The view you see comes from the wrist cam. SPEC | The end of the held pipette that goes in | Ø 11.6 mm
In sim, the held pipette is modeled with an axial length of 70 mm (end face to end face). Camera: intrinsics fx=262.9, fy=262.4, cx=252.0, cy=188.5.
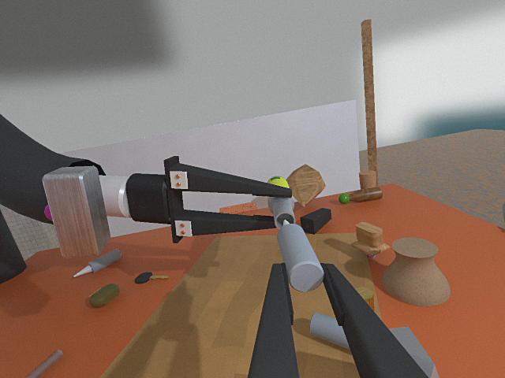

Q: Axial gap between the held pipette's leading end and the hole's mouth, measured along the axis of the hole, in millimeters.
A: 17 mm
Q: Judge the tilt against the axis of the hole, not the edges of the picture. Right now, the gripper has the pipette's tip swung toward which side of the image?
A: Left
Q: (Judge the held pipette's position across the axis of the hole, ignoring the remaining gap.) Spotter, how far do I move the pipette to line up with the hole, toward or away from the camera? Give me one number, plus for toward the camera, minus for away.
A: -9 mm
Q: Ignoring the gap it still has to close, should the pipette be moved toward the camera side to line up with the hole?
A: No
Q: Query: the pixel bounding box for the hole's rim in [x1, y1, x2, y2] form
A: [276, 213, 294, 229]
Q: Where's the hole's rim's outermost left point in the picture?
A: (276, 223)
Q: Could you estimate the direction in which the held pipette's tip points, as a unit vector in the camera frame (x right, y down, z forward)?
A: [-0.04, -0.31, 0.95]
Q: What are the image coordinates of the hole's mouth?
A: (285, 221)
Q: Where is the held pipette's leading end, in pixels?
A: (285, 221)
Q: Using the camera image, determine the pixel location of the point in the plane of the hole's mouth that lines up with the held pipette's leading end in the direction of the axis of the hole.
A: (283, 212)
